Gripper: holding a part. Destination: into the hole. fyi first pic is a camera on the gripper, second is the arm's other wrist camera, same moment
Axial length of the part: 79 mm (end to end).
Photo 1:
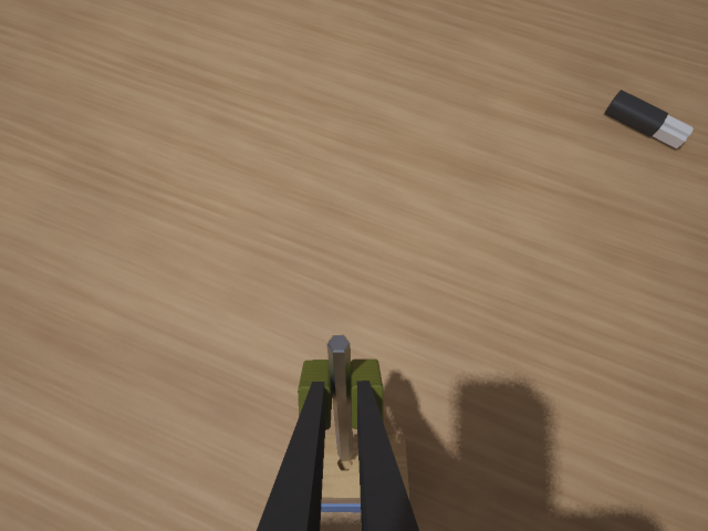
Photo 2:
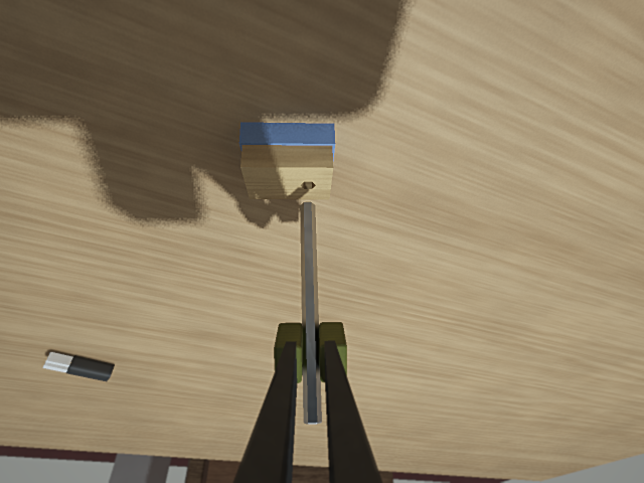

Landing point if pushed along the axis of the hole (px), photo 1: [345, 460]
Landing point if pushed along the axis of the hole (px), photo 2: [307, 186]
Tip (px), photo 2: [307, 204]
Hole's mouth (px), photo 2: [308, 185]
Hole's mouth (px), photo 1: [344, 463]
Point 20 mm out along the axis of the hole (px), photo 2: [308, 230]
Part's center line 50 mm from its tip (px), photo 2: [310, 332]
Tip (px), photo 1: [345, 454]
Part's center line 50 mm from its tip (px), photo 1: [341, 394]
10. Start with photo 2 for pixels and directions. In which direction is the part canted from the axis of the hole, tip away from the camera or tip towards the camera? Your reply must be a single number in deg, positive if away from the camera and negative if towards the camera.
-3
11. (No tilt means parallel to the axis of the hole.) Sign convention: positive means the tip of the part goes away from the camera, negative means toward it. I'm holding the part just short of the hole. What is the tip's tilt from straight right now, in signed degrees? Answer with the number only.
-3
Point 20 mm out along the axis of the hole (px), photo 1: [344, 446]
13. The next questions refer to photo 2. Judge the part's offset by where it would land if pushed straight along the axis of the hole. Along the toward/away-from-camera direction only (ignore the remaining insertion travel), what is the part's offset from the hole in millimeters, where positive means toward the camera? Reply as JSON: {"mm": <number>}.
{"mm": -1}
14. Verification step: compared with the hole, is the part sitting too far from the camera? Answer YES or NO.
YES
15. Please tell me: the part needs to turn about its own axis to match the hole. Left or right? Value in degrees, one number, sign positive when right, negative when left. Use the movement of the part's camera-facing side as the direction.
+2
